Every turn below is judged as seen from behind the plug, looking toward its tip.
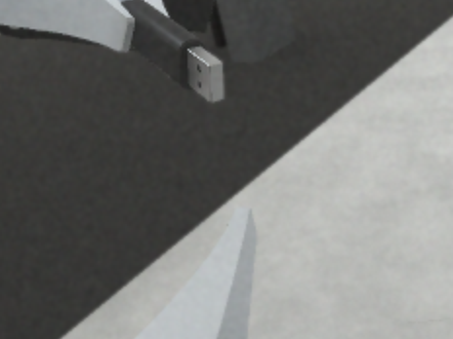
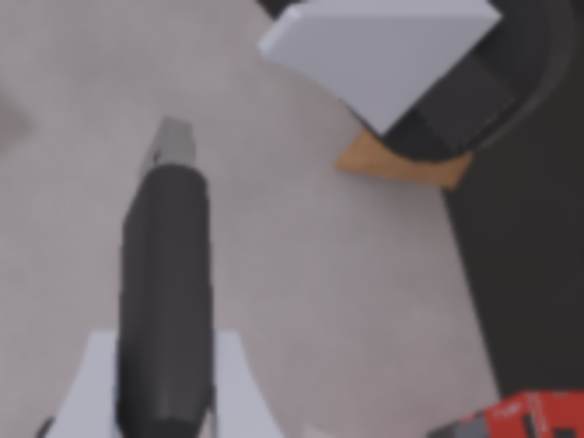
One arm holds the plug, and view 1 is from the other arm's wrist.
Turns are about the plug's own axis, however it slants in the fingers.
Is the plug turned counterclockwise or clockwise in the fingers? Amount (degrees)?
20 degrees clockwise
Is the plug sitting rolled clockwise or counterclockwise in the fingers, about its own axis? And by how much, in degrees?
20 degrees clockwise
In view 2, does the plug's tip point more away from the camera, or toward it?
Away
